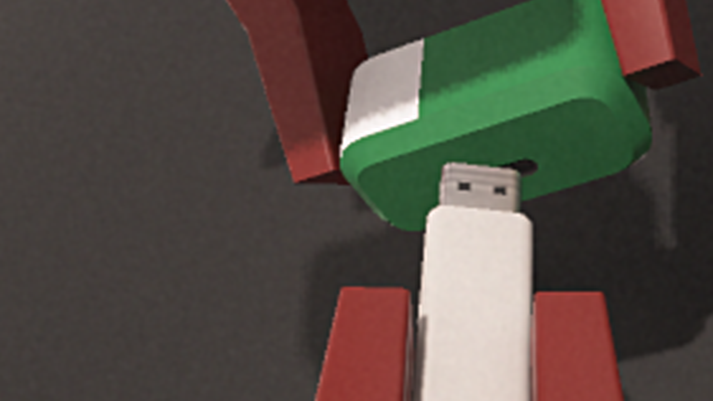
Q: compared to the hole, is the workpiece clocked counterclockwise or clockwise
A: clockwise
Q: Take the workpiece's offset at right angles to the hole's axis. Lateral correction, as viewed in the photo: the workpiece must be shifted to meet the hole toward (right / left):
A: Right
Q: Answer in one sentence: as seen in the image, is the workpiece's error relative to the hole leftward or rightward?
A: Its error is leftward.
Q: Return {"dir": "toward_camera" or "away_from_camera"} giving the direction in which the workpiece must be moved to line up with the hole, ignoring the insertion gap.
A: {"dir": "away_from_camera"}
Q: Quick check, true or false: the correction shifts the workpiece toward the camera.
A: False
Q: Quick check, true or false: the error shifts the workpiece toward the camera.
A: True
